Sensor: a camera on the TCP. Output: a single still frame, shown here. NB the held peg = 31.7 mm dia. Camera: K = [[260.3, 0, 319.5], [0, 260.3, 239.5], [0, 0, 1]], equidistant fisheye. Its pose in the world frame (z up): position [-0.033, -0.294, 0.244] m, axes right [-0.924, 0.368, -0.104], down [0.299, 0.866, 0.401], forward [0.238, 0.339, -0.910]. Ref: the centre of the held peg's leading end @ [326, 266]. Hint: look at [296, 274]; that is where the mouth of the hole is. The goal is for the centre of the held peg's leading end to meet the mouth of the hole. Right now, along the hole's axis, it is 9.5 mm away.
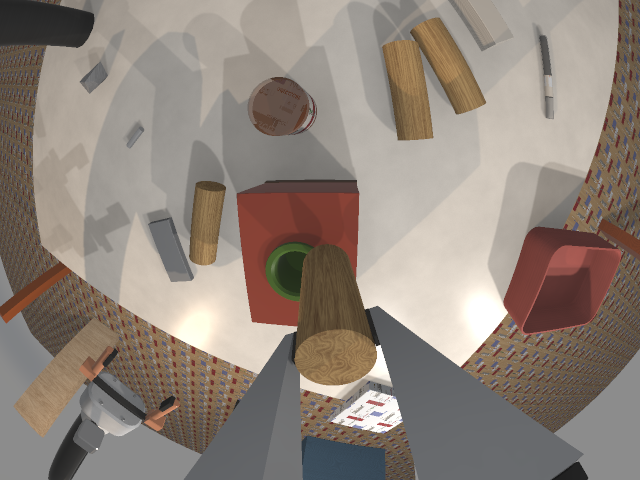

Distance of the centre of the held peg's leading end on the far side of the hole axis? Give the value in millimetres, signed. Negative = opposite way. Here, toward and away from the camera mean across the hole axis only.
-17.6

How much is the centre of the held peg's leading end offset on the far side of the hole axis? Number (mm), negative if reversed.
-17.6

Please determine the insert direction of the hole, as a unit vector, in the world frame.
[0.03, 0.09, -1.00]

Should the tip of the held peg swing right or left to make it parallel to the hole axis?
Right

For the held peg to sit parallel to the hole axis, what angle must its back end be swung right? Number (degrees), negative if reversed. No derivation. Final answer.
-7

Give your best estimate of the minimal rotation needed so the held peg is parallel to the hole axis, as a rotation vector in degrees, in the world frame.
[4, 6, 1]

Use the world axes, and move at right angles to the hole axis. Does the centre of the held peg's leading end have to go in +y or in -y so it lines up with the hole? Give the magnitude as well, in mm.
2.3 mm +y

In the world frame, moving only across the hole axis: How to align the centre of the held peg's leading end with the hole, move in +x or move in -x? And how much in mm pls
25.4 mm +x
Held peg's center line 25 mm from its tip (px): [328, 284]
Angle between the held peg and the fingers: 0 degrees
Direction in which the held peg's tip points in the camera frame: [-0.02, -0.33, 0.94]
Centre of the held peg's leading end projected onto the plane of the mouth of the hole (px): [327, 260]
